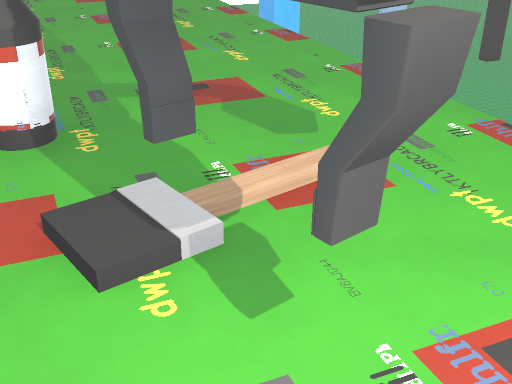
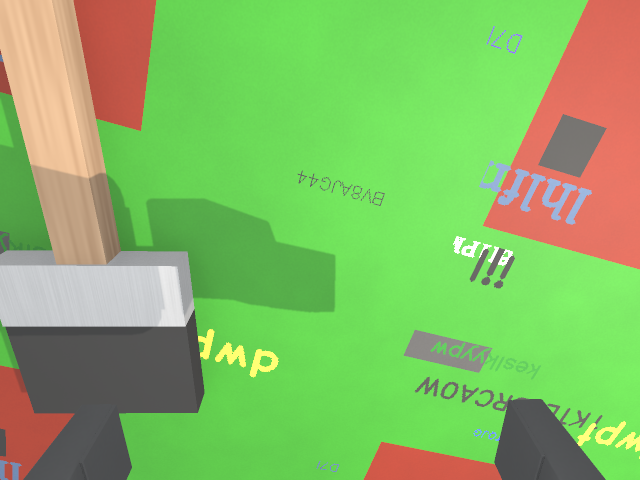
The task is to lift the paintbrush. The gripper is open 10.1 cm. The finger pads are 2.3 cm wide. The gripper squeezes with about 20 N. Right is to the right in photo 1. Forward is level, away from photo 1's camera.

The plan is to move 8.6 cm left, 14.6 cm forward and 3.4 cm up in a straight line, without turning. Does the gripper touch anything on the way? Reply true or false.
false
